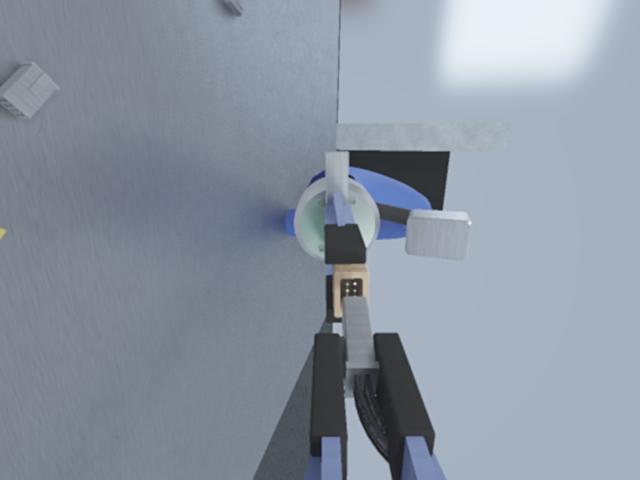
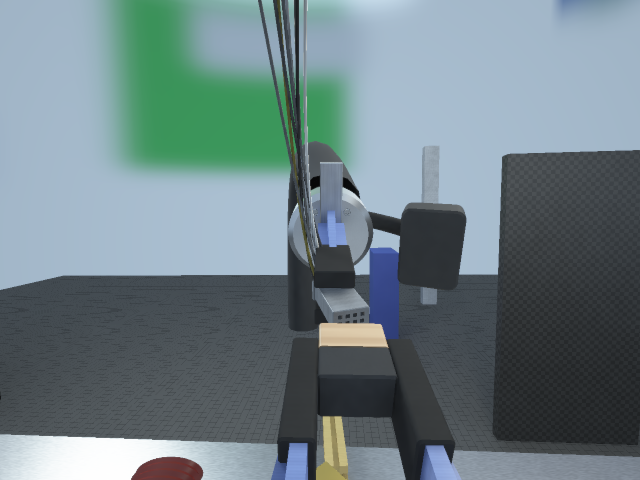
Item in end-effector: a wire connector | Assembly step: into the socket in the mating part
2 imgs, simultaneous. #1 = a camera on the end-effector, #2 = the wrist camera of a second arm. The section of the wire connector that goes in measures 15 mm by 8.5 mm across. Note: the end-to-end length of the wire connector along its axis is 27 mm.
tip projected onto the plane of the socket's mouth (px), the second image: (354, 341)
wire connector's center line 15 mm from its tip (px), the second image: (338, 300)
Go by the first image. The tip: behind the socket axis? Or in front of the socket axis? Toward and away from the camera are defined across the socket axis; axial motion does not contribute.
in front
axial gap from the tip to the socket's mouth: 13 mm
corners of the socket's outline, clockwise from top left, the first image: (340, 278), (363, 278), (362, 312), (340, 312)
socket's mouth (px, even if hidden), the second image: (349, 340)
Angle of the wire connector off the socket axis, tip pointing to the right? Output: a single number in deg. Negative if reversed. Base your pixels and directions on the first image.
3
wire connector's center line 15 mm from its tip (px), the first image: (357, 346)
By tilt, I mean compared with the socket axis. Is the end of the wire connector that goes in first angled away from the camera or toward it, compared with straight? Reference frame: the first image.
toward
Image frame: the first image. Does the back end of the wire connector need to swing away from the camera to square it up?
No
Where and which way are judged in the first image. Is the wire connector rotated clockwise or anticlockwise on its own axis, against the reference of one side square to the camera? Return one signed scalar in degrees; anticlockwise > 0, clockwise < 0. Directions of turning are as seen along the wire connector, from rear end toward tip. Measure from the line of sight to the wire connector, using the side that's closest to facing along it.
-6
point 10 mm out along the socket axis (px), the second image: (347, 323)
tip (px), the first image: (353, 310)
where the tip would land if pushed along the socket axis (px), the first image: (350, 292)
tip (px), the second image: (351, 319)
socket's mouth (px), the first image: (351, 295)
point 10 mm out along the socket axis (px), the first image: (353, 309)
